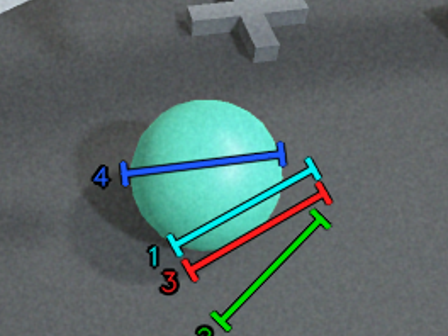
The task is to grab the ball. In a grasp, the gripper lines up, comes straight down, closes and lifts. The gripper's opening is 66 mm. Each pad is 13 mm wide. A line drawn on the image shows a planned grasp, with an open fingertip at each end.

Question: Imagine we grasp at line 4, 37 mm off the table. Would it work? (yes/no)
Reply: yes
